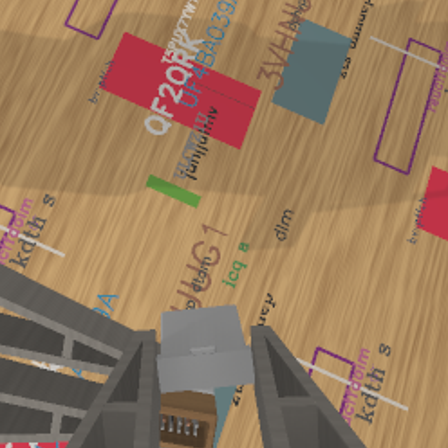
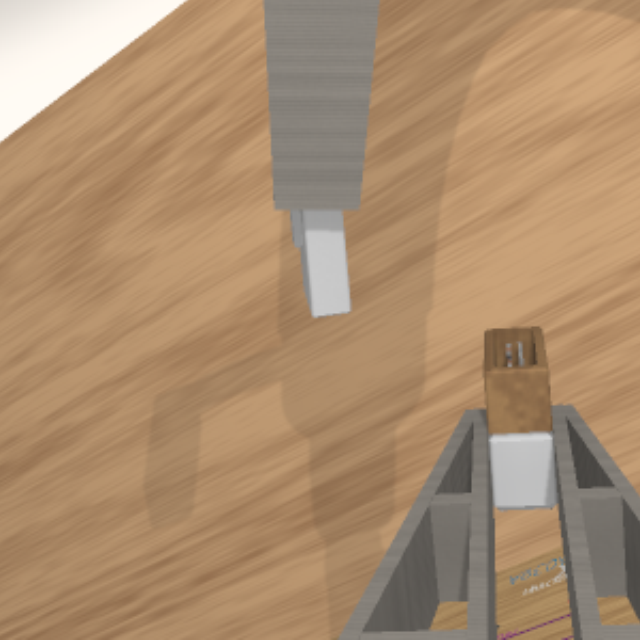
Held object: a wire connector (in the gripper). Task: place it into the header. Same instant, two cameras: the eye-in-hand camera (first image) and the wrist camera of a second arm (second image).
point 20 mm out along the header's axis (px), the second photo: (506, 231)
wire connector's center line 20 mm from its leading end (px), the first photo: (204, 363)
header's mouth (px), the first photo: (171, 429)
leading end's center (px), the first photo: (199, 321)
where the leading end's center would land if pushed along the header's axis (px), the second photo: (331, 354)
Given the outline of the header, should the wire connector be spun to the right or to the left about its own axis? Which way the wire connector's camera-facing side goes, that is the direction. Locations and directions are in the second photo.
left
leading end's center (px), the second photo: (326, 301)
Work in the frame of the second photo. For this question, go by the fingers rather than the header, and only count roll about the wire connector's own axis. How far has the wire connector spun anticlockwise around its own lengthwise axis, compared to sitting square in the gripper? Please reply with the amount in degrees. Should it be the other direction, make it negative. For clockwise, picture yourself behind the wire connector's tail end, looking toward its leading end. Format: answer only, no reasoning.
3.3
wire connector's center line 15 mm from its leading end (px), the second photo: (318, 216)
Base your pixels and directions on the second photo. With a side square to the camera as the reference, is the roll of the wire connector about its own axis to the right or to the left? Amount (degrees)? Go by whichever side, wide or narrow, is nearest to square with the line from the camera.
right, 4.8°
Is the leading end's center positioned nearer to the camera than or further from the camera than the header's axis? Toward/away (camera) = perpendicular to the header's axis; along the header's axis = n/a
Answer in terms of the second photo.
further
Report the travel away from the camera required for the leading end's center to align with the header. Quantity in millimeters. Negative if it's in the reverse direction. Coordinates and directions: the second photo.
-5
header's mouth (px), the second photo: (514, 347)
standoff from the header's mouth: 9 mm
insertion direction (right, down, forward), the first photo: [0.06, -0.09, 0.99]
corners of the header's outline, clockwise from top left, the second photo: (493, 331), (533, 329), (537, 365), (493, 367)
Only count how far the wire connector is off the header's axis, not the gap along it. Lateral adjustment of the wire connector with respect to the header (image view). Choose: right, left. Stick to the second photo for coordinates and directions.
Right
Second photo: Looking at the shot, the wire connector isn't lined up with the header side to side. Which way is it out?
Left
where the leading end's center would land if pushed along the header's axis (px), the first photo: (197, 305)
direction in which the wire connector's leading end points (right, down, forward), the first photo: [0.06, -0.09, 0.99]
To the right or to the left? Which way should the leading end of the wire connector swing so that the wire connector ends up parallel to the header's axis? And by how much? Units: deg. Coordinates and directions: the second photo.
0.0°
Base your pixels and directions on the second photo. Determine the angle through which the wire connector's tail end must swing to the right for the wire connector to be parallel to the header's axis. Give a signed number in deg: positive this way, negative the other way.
0.0
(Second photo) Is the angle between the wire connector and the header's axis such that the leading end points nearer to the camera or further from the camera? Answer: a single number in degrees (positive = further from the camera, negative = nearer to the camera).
0.0
